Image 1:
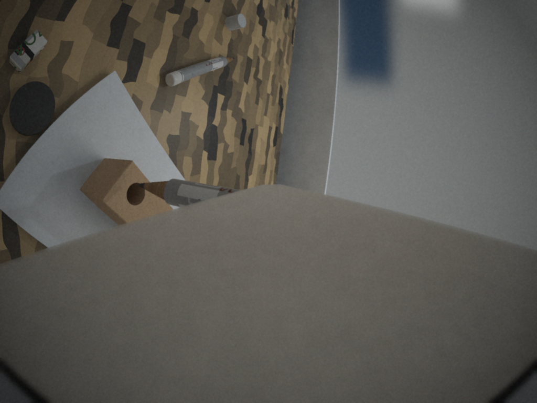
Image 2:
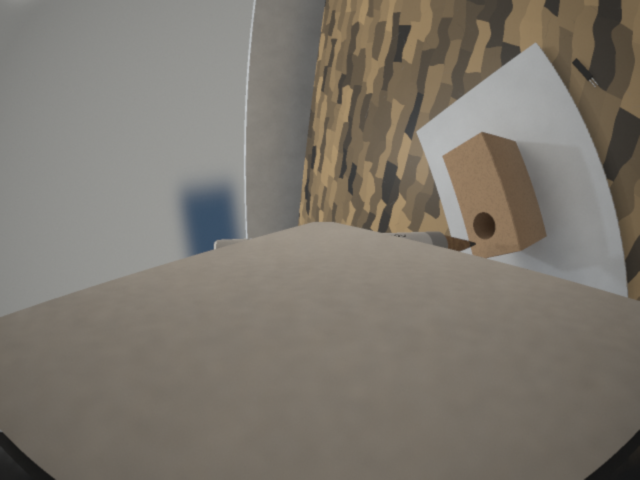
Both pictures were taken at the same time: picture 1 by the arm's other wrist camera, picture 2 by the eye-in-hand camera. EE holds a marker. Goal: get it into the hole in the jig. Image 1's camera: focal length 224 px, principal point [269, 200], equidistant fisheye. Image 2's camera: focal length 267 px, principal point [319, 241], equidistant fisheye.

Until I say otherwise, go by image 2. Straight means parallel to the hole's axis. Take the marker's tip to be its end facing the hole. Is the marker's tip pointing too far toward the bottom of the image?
Yes

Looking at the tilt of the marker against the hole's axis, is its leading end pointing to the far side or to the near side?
Near side

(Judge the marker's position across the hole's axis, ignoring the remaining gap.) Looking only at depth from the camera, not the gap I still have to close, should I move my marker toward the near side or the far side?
Toward the near side.

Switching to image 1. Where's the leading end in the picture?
[138, 184]

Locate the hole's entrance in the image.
[136, 194]

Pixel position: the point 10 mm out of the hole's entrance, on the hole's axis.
[142, 196]

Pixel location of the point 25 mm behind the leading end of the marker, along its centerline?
[163, 189]

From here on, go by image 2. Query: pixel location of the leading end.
[475, 243]

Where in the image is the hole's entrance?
[484, 225]

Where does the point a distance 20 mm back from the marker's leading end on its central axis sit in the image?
[453, 245]

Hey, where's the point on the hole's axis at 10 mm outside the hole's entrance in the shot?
[476, 227]

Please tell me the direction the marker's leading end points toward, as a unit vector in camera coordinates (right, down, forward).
[0.96, -0.04, 0.29]

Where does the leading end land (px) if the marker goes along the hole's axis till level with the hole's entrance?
[483, 240]

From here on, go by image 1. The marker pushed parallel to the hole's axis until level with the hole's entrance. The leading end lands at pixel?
[131, 182]
